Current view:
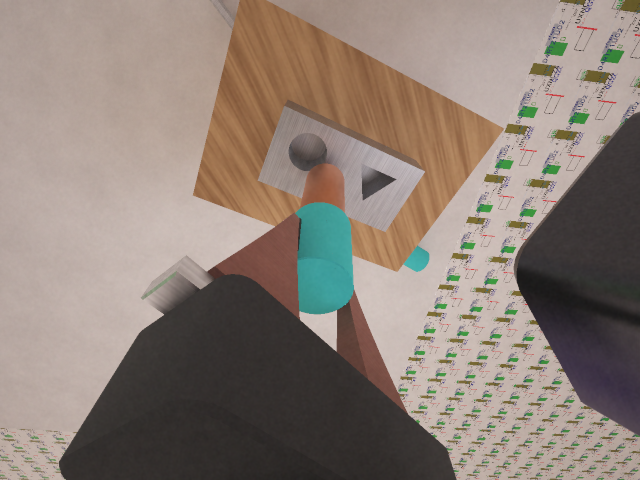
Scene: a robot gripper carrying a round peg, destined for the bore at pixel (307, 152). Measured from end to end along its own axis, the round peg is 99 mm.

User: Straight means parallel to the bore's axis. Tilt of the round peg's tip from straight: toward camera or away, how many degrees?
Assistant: Toward, 2.1°
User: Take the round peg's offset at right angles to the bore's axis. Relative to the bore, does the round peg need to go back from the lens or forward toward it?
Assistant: Forward toward the lens, 14 mm.
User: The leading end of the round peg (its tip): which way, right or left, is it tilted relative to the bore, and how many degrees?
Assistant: Right, 3.1°
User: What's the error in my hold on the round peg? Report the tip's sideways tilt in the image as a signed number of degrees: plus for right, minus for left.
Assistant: 3.1°
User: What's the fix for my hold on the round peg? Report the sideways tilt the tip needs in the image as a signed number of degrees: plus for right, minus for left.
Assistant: -3.1°
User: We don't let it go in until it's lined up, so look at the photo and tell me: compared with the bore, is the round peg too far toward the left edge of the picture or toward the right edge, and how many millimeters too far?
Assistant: Toward the right edge, 12 mm
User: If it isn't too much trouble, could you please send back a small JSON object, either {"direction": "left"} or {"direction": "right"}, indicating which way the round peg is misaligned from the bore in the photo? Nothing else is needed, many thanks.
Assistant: {"direction": "right"}
